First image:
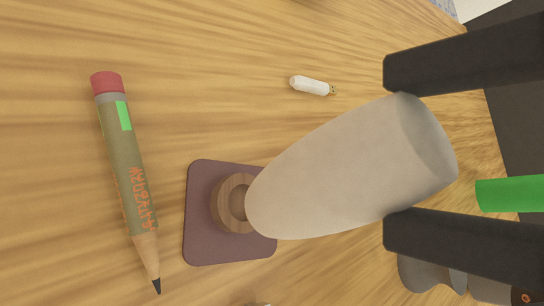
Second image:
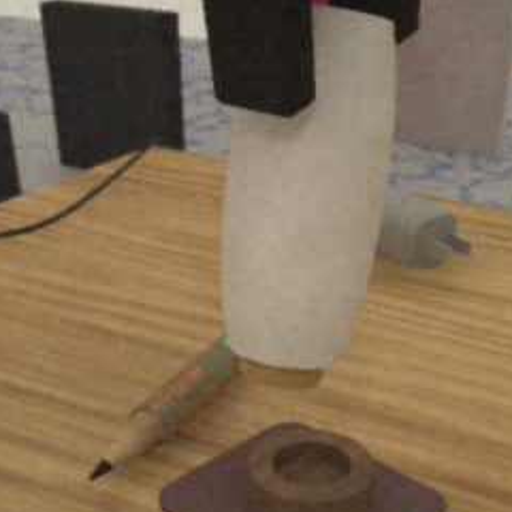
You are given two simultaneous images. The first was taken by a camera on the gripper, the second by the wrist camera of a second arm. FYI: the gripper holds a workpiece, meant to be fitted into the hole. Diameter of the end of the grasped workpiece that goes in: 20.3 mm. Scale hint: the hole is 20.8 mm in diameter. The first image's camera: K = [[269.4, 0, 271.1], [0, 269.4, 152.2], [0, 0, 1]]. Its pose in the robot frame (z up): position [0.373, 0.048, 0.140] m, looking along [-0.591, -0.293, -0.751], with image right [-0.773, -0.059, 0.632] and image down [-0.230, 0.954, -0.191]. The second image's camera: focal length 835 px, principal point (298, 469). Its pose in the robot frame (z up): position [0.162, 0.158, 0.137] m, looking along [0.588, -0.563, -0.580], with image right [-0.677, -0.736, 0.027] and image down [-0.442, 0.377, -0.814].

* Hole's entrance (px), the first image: (244, 202)
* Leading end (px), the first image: (262, 210)
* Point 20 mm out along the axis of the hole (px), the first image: (266, 200)
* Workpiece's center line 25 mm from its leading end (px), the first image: (296, 195)
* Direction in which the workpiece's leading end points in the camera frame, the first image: [-0.57, 0.41, 0.71]
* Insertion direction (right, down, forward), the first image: [-0.63, 0.19, 0.75]
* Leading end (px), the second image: (280, 376)
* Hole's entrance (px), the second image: (311, 463)
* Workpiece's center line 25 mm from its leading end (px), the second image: (294, 274)
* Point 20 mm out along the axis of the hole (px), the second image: (314, 397)
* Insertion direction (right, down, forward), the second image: [-0.03, 0.81, 0.58]
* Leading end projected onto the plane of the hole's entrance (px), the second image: (279, 461)
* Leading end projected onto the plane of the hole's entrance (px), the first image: (233, 212)
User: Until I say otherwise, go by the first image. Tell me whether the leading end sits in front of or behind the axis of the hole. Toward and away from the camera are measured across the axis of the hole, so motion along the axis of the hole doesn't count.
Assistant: In front
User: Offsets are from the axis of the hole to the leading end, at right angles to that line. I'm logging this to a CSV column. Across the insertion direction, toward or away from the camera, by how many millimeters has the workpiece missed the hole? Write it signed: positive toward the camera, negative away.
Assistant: 7
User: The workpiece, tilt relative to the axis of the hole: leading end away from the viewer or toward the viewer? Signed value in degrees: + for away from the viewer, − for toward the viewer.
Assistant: +2.2
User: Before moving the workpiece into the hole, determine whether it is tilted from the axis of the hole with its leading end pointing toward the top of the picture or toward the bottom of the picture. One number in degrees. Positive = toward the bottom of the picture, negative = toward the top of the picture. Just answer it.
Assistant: +13.0
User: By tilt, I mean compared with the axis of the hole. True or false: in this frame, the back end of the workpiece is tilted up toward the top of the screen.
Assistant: True
